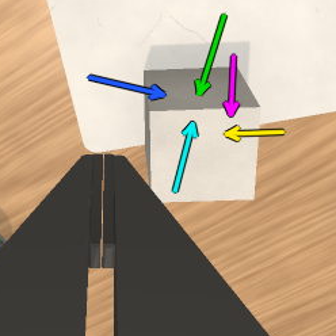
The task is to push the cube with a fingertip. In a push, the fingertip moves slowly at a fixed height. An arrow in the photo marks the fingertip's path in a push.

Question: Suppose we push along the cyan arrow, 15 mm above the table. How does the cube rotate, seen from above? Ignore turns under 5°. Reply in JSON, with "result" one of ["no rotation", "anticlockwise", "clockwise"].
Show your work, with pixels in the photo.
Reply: The push goes from (175, 190) to (192, 123).
In the photo, it goes mostly up.
The center of mass is at (196, 131). Projected to the push's height, it's at (192, 120).
The push's line passes through the center of mass.
Pushing up, through the center of mass, slides it with almost no turn.
Answer: {"result": "no rotation"}
